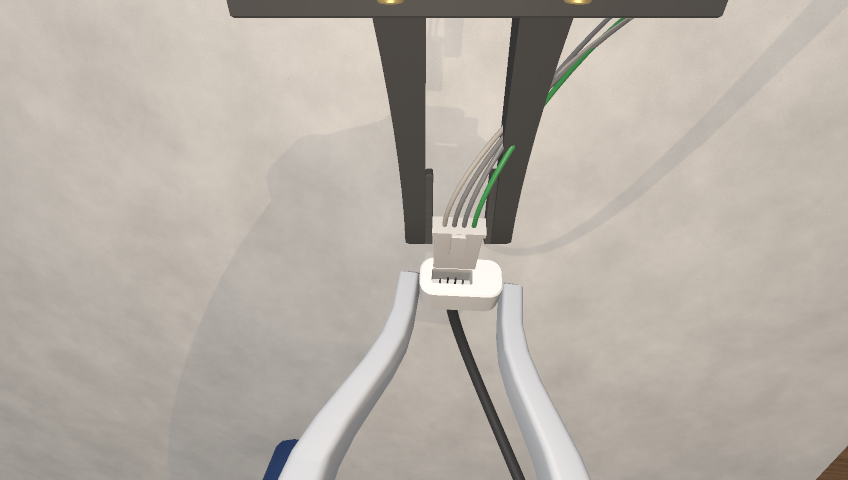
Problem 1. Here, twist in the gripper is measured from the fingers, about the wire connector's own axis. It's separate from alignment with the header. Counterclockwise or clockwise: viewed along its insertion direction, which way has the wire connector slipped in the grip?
It has slipped clockwise in the grip.

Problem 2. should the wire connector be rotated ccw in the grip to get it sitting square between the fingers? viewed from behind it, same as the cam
yes

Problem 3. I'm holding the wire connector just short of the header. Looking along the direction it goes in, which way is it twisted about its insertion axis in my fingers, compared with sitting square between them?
Clockwise
